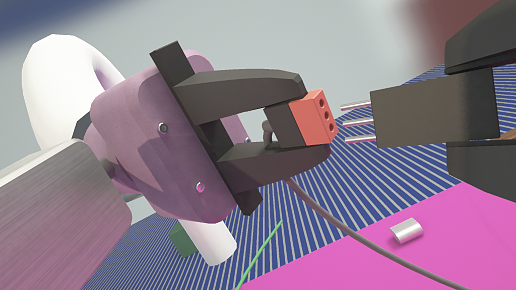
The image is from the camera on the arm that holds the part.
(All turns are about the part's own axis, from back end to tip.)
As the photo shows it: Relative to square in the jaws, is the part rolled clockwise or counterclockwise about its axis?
Counterclockwise

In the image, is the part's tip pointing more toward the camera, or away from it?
Away

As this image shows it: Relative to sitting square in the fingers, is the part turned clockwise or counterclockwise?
Counterclockwise

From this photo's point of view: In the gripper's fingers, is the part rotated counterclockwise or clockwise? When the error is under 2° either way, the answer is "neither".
Counterclockwise

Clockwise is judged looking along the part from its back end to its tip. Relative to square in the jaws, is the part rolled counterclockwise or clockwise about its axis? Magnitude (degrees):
10° counterclockwise
